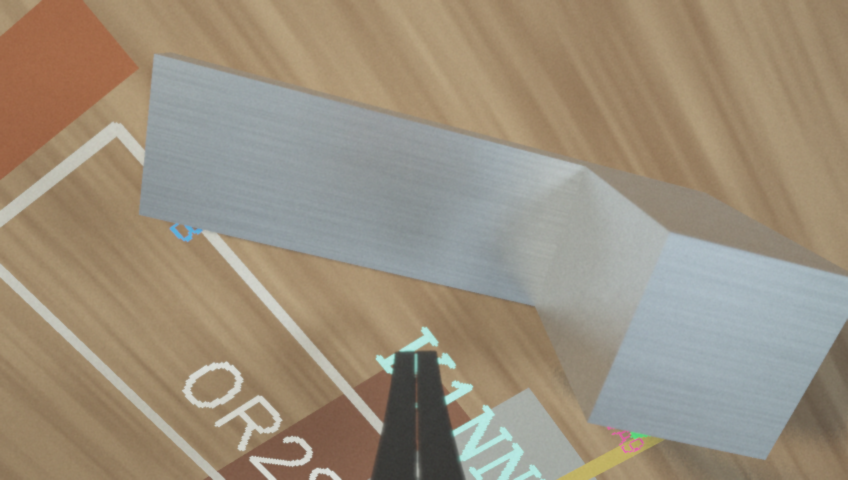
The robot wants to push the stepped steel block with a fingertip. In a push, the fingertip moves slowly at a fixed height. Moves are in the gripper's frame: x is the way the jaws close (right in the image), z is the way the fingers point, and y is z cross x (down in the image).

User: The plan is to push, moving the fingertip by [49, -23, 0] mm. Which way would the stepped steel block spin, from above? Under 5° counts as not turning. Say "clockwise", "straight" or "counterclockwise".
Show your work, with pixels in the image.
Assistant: The push goes from [415, 360] to [643, 264].
In the image, it goes mostly right.
The center of mass is at [556, 253]. Projected to the push's height, it's at [582, 292].
The push's line passes through the center of mass.
Pushing right, through the center of mass, slides it with almost no turn.
Answer: straight
